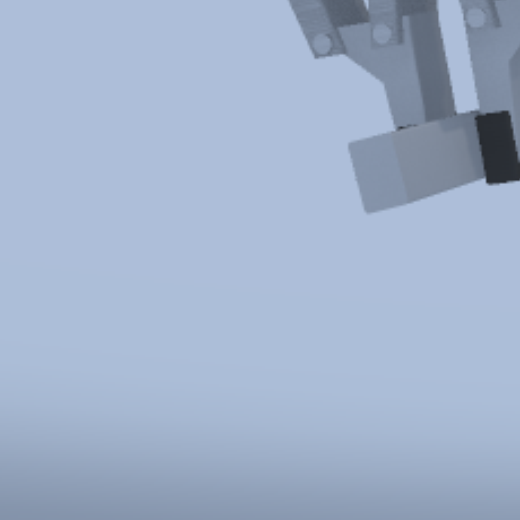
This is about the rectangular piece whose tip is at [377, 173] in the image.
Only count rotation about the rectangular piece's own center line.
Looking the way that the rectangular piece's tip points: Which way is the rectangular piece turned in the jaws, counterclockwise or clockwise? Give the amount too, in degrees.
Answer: clockwise, 5.2°
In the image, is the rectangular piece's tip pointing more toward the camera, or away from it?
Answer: toward
